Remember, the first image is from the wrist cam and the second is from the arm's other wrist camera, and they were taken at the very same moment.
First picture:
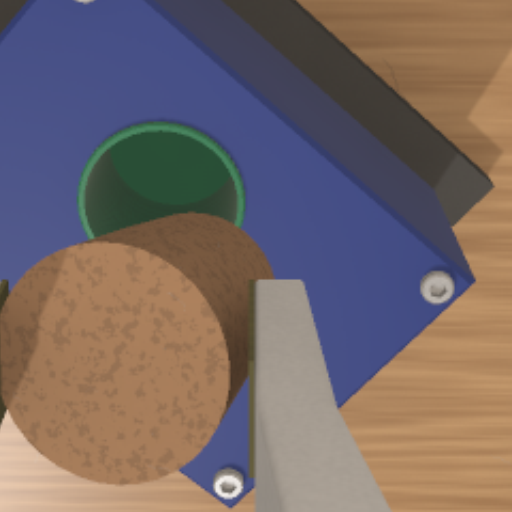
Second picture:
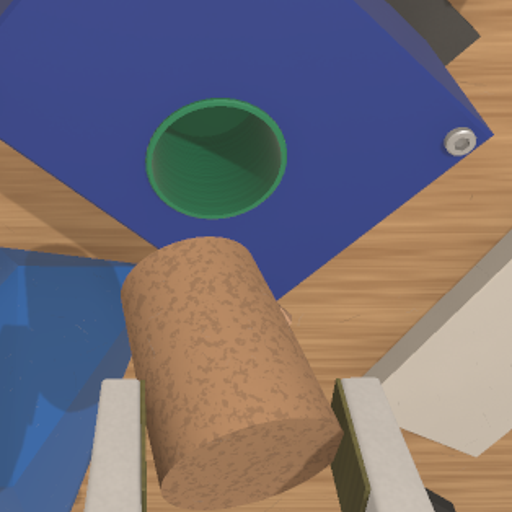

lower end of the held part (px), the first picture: [195, 295]
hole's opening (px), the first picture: [161, 204]
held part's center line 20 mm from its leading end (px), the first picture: [152, 329]
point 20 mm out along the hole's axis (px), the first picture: [151, 248]
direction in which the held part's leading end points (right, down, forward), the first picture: [0.23, -0.13, 0.96]
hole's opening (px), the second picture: [216, 163]
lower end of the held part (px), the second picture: [187, 282]
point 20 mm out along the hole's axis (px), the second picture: [224, 216]
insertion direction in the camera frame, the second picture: [0.02, -0.58, 0.81]
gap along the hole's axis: 3.90 cm
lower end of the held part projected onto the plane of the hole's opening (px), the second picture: [178, 166]
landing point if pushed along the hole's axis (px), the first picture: [206, 200]
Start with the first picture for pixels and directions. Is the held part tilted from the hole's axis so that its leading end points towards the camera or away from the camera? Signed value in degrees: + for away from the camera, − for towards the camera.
10
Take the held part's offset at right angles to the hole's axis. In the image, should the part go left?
Yes
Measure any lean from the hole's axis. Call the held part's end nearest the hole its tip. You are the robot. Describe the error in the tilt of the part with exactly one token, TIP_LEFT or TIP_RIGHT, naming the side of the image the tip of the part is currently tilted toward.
TIP_RIGHT
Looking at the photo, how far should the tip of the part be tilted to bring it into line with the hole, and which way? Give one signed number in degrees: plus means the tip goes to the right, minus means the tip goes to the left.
-15°
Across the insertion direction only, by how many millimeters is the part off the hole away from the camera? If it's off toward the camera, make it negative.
-2.2 mm
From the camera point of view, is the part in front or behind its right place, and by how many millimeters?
In front, 2.2 mm
